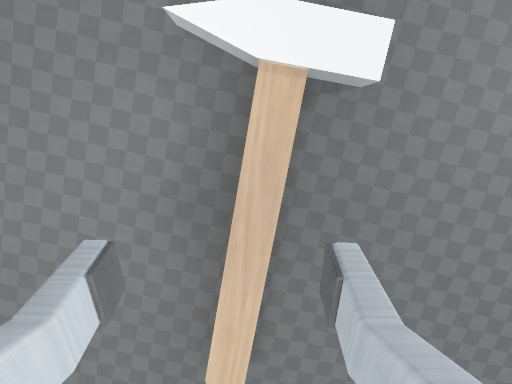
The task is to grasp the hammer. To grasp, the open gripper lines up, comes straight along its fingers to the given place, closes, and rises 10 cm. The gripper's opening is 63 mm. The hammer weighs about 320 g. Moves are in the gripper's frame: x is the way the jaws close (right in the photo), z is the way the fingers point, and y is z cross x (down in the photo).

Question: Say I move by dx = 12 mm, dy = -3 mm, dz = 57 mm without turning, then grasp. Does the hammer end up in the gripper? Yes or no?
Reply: Yes

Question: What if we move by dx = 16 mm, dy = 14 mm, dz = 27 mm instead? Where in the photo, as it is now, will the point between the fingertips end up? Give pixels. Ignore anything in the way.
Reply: [269, 248]

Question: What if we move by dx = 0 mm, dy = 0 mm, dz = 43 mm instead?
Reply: [231, 199]

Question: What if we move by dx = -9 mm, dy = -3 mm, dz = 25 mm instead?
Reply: [204, 216]

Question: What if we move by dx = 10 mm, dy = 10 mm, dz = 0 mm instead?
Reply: [254, 290]
